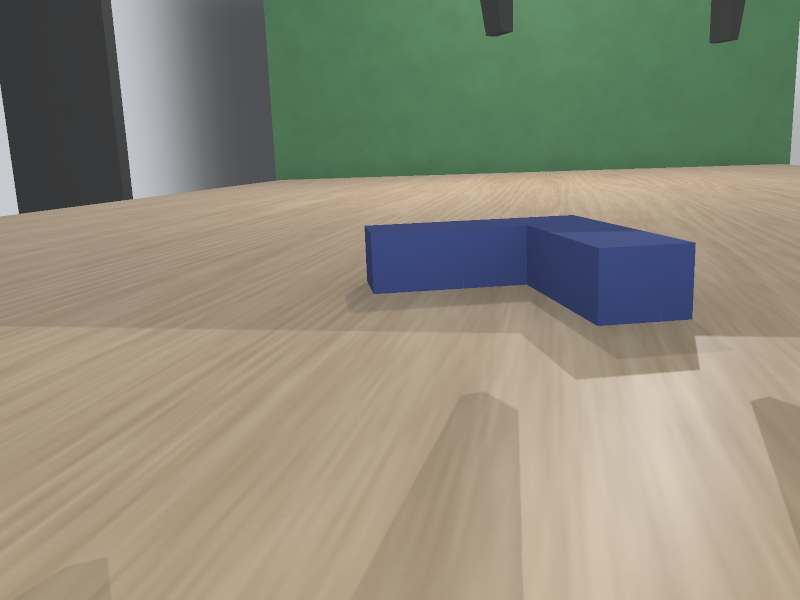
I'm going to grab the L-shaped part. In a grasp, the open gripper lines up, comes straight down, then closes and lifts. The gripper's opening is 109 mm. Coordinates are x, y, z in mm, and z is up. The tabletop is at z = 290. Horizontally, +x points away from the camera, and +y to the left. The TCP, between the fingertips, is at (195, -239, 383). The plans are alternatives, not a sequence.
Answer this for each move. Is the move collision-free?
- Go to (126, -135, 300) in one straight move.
No
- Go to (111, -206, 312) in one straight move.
Yes
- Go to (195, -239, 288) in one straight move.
No
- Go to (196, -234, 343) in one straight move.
Yes
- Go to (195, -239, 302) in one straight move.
No
